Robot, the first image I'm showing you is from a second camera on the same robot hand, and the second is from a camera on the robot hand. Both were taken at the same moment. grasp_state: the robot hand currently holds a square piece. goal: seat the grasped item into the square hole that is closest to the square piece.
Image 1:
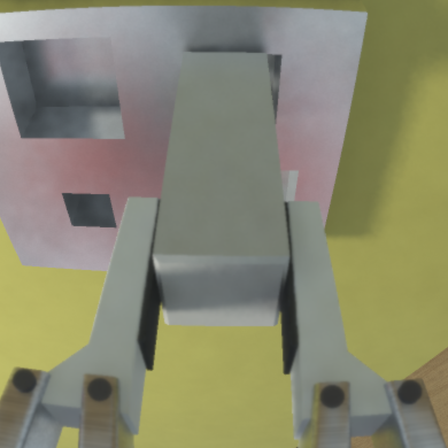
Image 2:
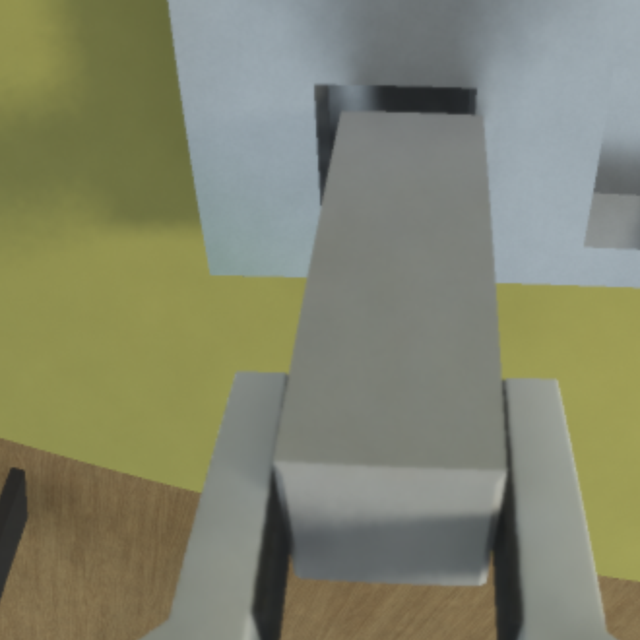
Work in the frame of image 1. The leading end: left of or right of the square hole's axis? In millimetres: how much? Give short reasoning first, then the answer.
Leading end at (224, 85), square hole at (234, 92)
Gap along the axis ≈ 0.3 mm
Pushed straight in, it lands at (224, 84)
Its miss has a component of 9.7 px left
Scale that way ≈ 2.77 px/mm
Offset = 9.7 / 2.77 = 3.5 mm
So: left, 3.5 mm
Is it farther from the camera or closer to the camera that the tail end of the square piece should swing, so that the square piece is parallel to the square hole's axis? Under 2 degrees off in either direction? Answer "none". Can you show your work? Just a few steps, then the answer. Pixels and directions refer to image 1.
If it were straight, the square piece would be seen about 33° from end-on
It's seen about 32° from end-on
Its tail end leans 33 - 32 = 1° closer to the camera, so its leading end points farther from the camera
So: none
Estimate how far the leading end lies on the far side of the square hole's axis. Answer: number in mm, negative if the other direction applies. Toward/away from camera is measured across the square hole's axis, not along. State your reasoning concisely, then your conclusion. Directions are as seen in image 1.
Image 1: leading end at (224, 85), square hole at (234, 92)
Image 2: leading end at (411, 168), square hole at (394, 154)
Let g be the gap along the axis, d the offset away from image 1's camera, and s the offset to the right in image 1
s ≈ -3.5 mm
In image 1 it looks -2.5 mm out along the axis: 0.55 g + 0.83 d + 0.01 s = -2.5
In image 2 it looks 2.7 mm out along the axis: 0.52 g - 0.85 d + 0.05 s = 2.7
Solving: g = 0.3 mm, d = -3.2 mm
So: -3.2
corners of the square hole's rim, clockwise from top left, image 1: (188, 52), (282, 54), (275, 128), (191, 126)
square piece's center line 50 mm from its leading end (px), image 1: (222, 181)
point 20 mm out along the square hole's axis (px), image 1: (234, 125)
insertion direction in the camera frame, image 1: [0.01, -0.67, 0.74]
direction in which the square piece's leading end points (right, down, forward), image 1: [0.00, -0.66, 0.75]
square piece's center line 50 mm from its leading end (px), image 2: (401, 335)
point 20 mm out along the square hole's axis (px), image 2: (390, 209)
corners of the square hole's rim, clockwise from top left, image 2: (313, 84), (477, 88), (467, 219), (321, 215)
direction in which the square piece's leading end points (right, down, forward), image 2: [0.03, -0.68, 0.73]
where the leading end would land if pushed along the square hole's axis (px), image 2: (411, 167)
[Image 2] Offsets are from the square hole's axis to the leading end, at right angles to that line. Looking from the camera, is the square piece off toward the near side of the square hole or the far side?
Far side
